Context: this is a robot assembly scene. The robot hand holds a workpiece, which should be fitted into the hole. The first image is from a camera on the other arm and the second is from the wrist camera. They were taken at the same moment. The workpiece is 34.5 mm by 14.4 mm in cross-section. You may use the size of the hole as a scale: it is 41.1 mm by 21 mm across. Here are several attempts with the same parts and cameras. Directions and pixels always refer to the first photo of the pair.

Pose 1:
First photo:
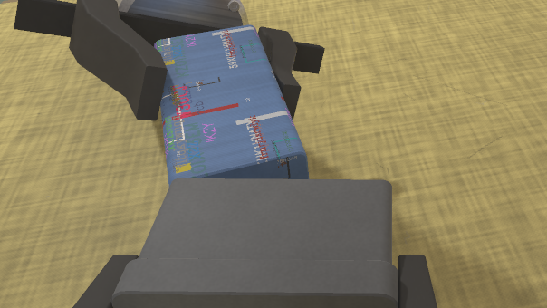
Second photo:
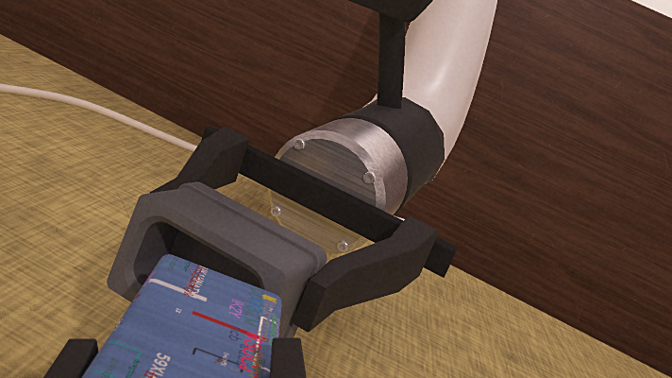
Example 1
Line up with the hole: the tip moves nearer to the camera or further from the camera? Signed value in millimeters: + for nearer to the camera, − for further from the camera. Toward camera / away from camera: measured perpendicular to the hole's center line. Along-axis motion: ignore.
0.0
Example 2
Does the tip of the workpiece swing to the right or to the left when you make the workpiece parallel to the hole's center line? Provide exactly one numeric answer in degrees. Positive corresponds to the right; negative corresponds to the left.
-21
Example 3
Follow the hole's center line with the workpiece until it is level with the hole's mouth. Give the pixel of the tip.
[235, 215]

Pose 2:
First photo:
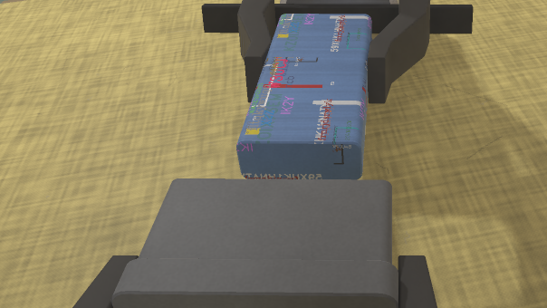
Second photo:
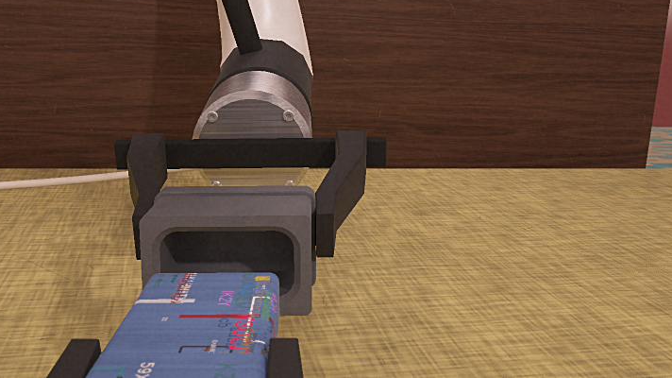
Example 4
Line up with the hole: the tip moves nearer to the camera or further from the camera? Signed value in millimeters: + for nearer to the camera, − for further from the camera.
0.0
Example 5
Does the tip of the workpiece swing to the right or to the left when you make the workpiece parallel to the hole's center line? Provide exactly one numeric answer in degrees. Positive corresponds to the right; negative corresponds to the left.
0
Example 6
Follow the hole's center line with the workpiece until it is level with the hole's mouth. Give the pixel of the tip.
[287, 226]

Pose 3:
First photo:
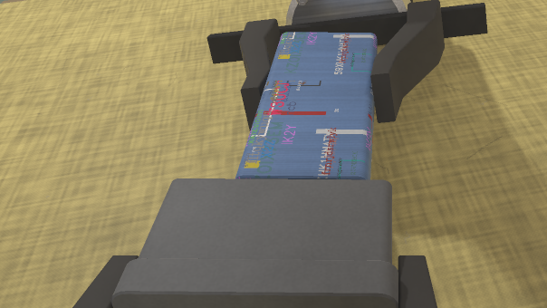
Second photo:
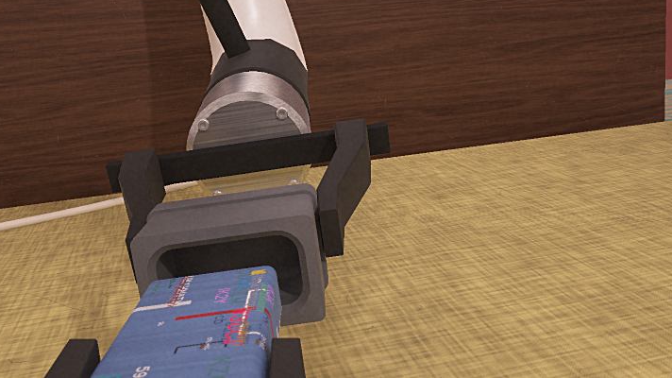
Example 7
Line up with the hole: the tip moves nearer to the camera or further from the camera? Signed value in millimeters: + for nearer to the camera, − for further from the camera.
0.1
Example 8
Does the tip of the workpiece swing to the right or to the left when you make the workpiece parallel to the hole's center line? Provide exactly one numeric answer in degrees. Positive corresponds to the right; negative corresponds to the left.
0
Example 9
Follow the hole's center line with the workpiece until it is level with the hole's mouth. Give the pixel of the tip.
[296, 227]

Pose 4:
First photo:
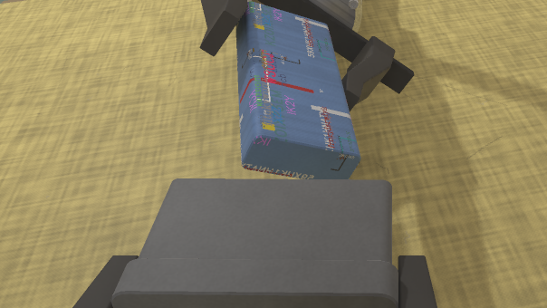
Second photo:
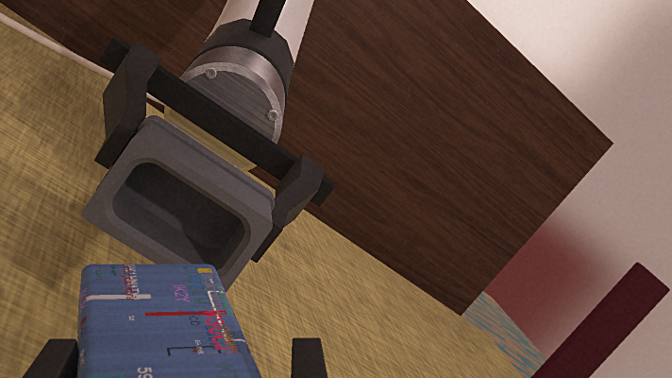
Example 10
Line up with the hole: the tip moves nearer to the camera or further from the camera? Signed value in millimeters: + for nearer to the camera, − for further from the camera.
9.0
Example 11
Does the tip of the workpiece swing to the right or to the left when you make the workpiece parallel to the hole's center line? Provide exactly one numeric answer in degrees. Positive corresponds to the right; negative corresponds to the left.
-14
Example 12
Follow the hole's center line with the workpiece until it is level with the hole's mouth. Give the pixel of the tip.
[285, 250]
